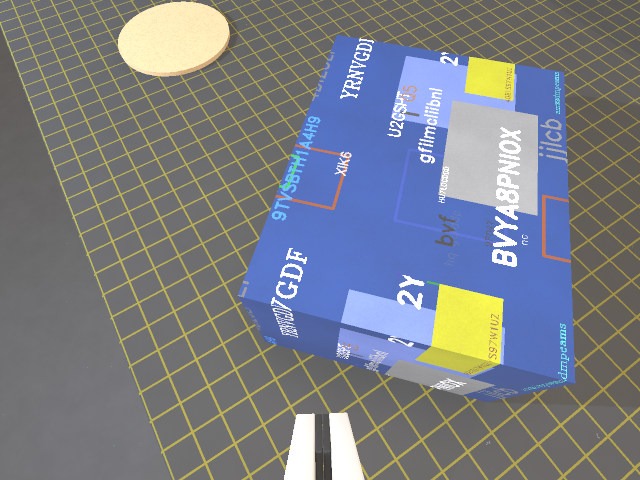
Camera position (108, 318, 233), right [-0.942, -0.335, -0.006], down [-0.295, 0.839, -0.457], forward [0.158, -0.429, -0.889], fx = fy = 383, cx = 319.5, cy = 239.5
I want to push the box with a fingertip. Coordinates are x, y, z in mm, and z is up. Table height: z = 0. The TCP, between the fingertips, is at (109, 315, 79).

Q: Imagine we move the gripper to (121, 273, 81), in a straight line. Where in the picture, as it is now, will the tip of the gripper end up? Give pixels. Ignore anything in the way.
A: (329, 308)

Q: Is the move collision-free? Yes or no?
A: No
